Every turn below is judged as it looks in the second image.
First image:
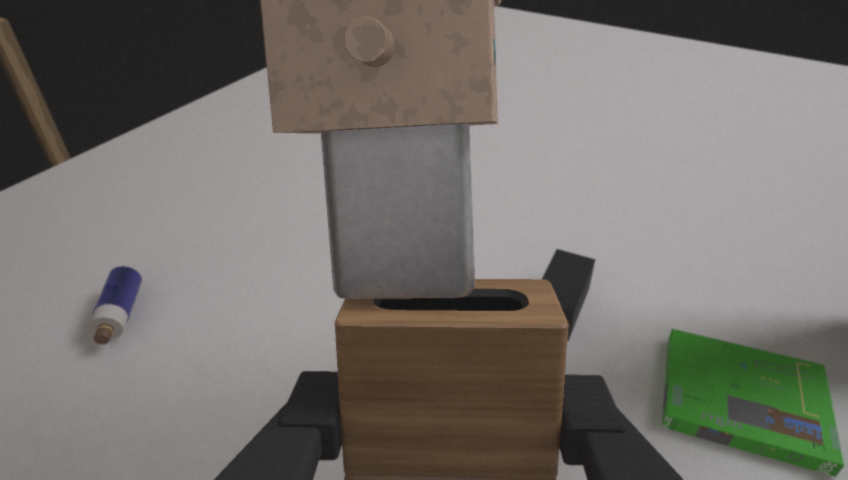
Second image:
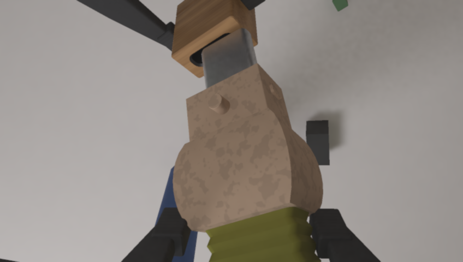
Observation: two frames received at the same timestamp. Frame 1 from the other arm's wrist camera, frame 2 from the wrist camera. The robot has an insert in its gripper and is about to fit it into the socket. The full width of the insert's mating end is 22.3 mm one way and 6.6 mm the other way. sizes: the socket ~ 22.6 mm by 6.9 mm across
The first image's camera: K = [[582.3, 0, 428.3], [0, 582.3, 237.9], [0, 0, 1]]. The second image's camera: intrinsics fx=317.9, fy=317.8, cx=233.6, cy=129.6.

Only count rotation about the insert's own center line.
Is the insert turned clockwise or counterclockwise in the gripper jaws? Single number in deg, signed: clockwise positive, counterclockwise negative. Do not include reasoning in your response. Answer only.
-29
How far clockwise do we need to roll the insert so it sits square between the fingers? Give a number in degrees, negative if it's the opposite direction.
29
